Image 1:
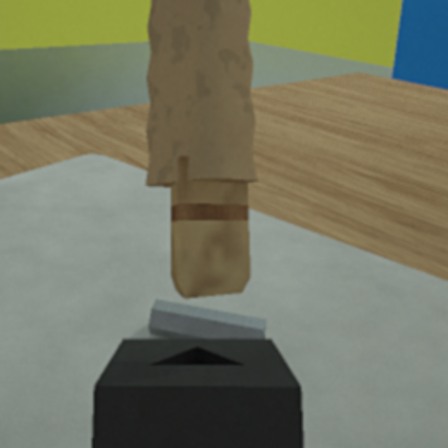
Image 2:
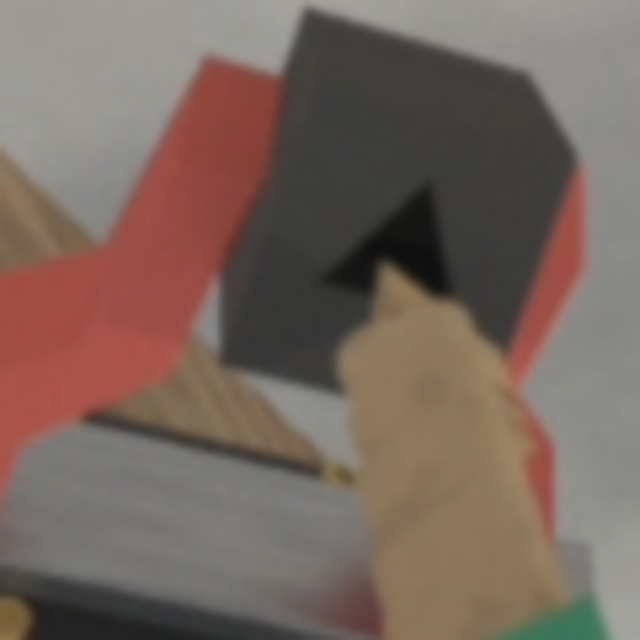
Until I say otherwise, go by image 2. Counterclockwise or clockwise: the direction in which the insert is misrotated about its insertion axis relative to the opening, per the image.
counterclockwise

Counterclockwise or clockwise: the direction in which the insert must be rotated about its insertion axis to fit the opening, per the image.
clockwise

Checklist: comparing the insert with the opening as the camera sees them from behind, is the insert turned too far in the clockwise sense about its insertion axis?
No

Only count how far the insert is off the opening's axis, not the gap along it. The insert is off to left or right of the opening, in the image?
Left

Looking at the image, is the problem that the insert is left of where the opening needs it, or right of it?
It's left of it.

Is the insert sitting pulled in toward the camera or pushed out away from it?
Pushed out away from the camera, 2 mm.
